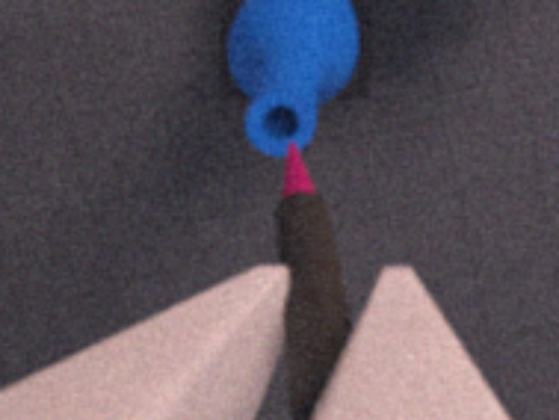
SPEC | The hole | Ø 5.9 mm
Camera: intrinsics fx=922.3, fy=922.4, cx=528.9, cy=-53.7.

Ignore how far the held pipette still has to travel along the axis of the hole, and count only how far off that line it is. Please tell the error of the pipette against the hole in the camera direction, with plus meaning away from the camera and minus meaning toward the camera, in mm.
+2.5 mm

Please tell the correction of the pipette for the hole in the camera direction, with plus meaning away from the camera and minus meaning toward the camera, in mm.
-2.5 mm

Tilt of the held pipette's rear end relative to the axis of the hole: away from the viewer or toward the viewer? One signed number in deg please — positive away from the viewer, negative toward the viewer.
1

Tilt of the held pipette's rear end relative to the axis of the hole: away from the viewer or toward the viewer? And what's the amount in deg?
1 deg away

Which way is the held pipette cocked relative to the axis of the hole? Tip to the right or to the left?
Left

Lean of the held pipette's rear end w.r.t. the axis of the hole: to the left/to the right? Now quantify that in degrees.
5 deg right
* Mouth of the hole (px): (281, 122)
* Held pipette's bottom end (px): (291, 145)
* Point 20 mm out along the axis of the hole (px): (274, 164)
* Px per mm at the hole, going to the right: 6.2
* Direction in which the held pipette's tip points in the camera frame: [-0.29, -0.14, 0.95]
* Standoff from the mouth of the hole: 3.4 mm
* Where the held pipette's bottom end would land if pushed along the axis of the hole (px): (292, 138)
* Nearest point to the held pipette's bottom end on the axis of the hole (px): (280, 129)
